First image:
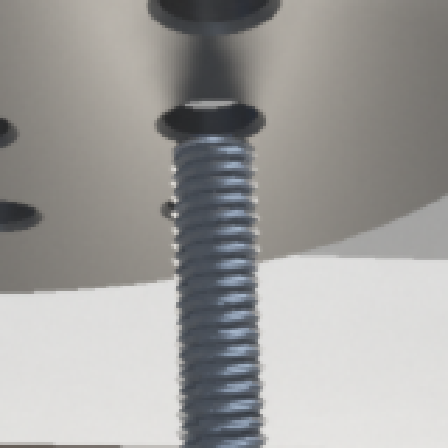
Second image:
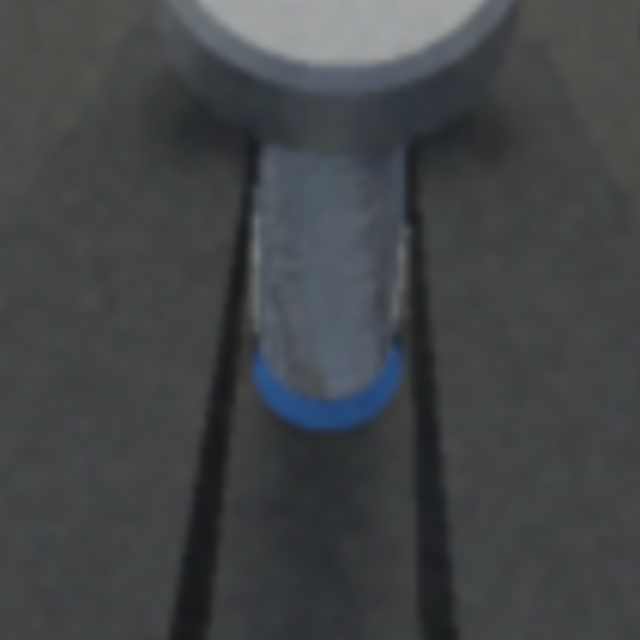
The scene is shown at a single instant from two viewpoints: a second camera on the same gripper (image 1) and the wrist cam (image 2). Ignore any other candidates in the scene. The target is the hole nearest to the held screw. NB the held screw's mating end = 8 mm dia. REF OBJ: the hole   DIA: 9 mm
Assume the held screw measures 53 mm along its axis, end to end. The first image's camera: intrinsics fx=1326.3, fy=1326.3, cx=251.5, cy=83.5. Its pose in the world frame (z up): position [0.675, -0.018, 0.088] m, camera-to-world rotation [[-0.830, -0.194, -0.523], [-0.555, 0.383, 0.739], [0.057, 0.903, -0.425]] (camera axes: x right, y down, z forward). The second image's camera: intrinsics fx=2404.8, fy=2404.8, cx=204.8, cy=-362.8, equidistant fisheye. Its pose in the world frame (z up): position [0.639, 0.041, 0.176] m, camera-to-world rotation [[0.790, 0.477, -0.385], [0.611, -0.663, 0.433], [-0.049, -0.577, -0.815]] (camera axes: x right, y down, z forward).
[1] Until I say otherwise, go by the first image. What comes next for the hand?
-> It's lined up and straight, so slide it straight in.
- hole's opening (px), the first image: x=210, y=123
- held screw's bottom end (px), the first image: x=213, y=148
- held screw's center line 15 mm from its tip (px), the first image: x=218, y=305
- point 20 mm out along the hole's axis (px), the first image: x=220, y=333
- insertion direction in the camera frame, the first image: [-0.06, -0.90, 0.43]
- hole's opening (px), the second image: x=327, y=355
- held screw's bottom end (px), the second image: x=326, y=340
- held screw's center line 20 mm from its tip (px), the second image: x=330, y=216
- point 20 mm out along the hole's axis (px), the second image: x=326, y=236
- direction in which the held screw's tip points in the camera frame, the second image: [0.03, 0.58, 0.82]
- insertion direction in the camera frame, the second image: [0.05, 0.58, 0.82]
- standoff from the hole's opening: 2 mm
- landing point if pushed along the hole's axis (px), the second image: x=326, y=353
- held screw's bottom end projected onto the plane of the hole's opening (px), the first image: x=211, y=124
